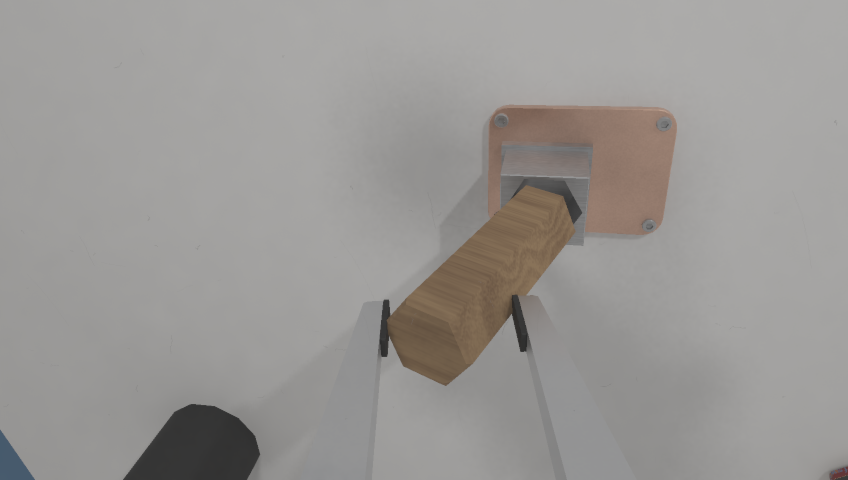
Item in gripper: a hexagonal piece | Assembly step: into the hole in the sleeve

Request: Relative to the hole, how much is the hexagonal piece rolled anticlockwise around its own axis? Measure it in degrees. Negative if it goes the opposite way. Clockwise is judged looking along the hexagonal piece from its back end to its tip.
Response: -7

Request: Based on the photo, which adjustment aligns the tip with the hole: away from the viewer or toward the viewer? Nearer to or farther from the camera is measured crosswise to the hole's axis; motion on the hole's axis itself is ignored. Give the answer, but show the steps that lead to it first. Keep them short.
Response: Tip at [540, 218], hole at [542, 210]
Gap along the axis ≈ 11.6 mm
Pushed straight in, it lands at [541, 205]
Its miss has a component of 5.5 px toward the viewer
Scale that way ≈ 2.34 px/mm
Offset = 5.5 / 2.34 = 2.4 mm
So: Away

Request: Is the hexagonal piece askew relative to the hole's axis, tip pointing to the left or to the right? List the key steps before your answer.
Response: Tip at [540, 218]
50 mm back along its center line: [480, 284]
If it were straight, that would be at [534, 292]
The difference has a component of 54.9 px to the left
At about 3.31 px/mm, that's 54.9 / 3.31 = 16.6 mm
Its back end leans asin(16.6 / 50) = 19° that way, so its tip points to the right
So: Right

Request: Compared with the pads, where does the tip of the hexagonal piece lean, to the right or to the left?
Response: Right

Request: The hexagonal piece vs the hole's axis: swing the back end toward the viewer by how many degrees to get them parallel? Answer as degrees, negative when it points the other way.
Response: +1

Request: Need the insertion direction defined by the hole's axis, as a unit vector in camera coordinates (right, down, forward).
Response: [0.20, -0.47, 0.86]

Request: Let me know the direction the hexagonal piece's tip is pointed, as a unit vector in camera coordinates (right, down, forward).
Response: [0.51, -0.43, 0.74]

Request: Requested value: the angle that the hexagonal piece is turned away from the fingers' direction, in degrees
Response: 31

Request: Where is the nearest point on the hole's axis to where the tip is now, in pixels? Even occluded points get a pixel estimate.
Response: [541, 224]
